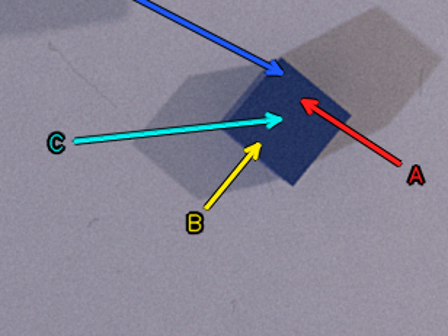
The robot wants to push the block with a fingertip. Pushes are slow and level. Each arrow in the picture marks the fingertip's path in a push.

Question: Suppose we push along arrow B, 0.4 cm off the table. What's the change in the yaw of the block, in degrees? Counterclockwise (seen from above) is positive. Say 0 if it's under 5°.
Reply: 0
